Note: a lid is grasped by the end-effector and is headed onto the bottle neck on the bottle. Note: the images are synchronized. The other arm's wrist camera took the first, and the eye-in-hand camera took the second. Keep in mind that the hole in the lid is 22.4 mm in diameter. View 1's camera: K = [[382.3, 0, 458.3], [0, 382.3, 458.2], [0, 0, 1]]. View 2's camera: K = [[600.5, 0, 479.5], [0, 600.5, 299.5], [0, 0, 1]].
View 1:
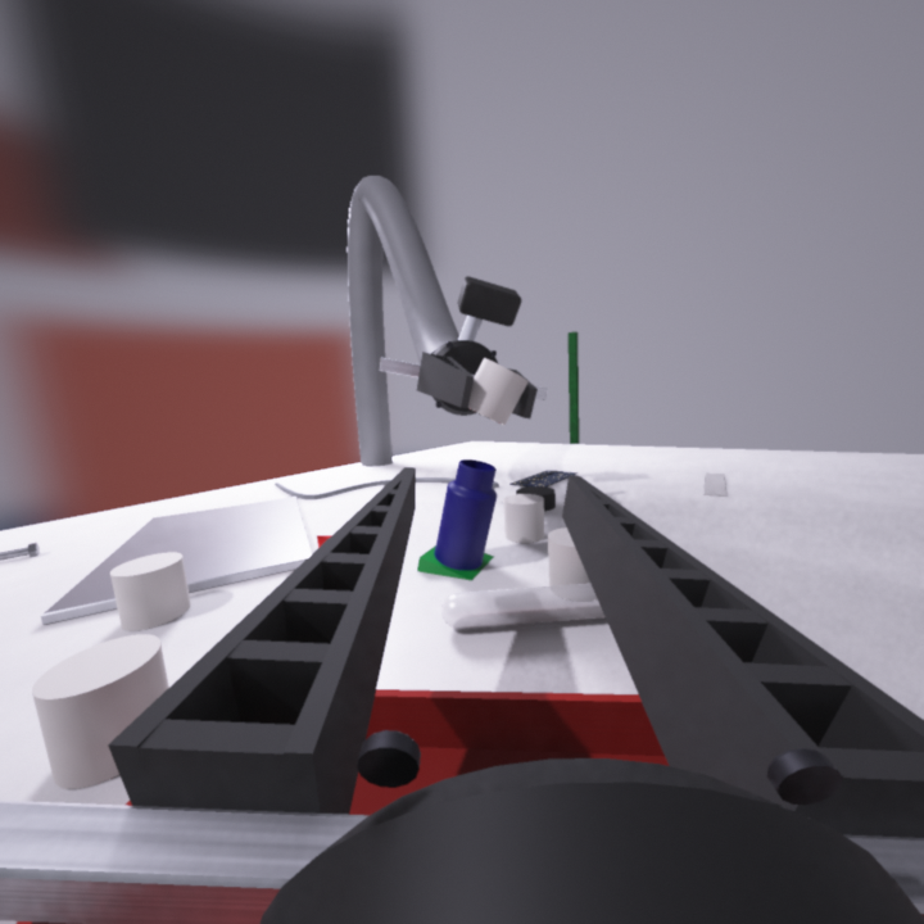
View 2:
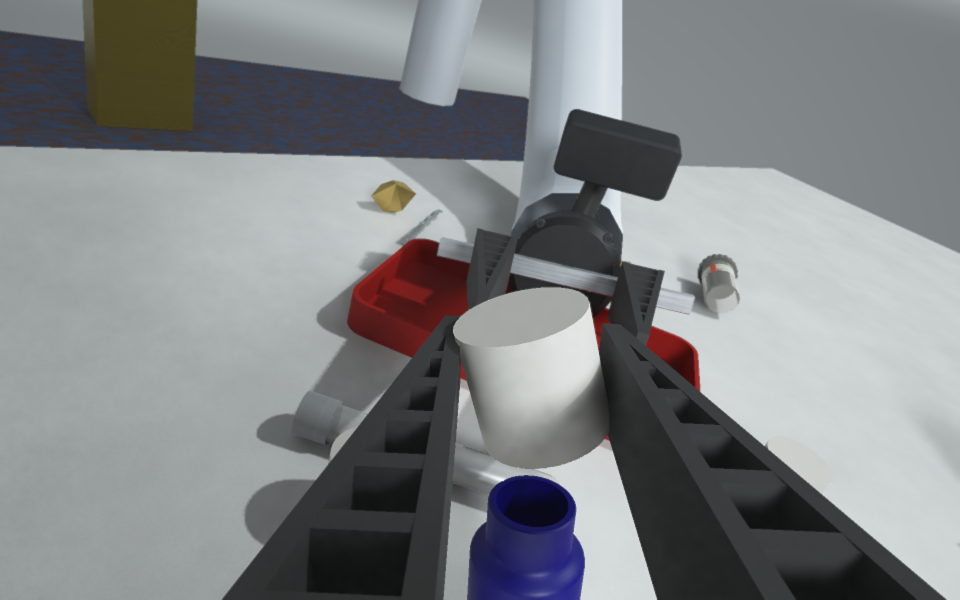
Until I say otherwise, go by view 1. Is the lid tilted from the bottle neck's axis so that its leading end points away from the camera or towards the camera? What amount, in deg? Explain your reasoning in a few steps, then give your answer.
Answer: If it were straight, the lid would be seen about 82° from end-on
It's seen about 86° from end-on
Its back end leans 86 - 82 = 4° away from the camera, so its leading end points towards the camera
So: 4° towards
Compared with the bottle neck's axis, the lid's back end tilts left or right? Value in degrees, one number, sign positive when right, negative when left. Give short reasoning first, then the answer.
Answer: Leading end at (483, 414)
20 mm back along its center line: (500, 380)
If it were straight, that would be at (491, 377)
The difference has a component of 10.2 px right
At about 1.87 px/mm, that's 10.2 / 1.87 = 5.5 mm
Its back end leans asin(5.5 / 20) = 16° that way, so its leading end points left
So: +16
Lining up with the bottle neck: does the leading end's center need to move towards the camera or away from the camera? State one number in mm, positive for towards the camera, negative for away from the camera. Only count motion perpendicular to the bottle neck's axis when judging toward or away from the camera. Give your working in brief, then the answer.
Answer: View 1: leading end at (483, 414), bottle neck at (477, 464)
View 2: leading end at (546, 428), bottle neck at (532, 501)
Let g be the gap along the axis, d the offset away from view 1's camera, and s the offset to the right in view 1
s ≈ -2.6 mm
In view 1 it looks 27.7 mm out along the axis: 0.96 g + 0.27 d = 27.7
In view 2 it looks 14.6 mm out along the axis: 0.78 g - 0.62 d + 0.07 s = 14.6
Solving: g = 26.3 mm, d = 9.2 mm
So: +9.2
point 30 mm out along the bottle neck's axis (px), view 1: (489, 410)
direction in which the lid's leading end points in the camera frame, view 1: [-0.45, 0.87, 0.19]
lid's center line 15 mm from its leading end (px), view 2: (531, 365)
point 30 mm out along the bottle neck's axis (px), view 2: (543, 390)
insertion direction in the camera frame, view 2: [-0.05, 0.94, 0.35]
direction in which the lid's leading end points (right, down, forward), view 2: [0.23, 0.91, 0.34]
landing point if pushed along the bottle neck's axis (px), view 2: (536, 530)
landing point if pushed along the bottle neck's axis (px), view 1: (474, 459)
